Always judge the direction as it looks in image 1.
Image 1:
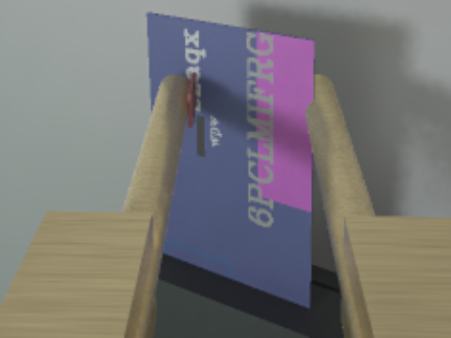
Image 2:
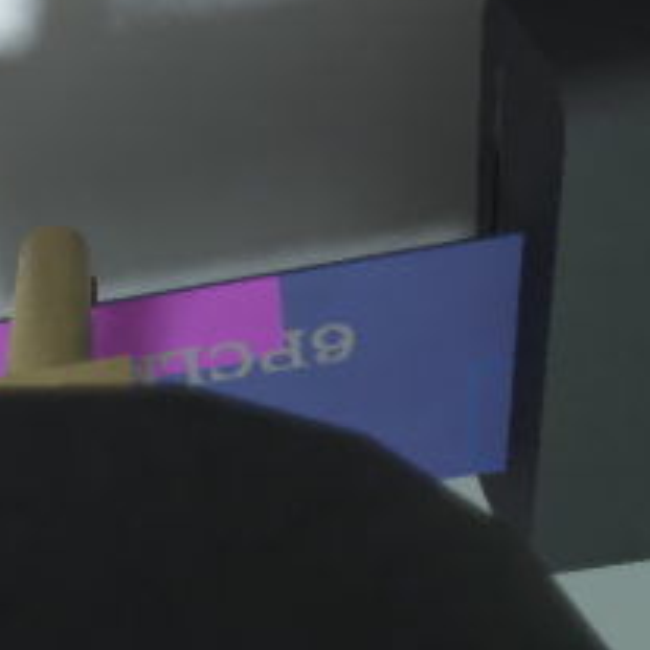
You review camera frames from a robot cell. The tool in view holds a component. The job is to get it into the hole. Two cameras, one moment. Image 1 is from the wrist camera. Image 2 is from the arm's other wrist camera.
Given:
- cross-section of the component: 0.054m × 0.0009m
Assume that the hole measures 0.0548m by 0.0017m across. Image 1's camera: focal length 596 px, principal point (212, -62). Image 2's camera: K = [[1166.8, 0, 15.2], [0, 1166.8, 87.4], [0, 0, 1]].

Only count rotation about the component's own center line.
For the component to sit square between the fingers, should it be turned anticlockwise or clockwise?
anticlockwise
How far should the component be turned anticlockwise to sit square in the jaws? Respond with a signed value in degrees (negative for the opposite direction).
24.6
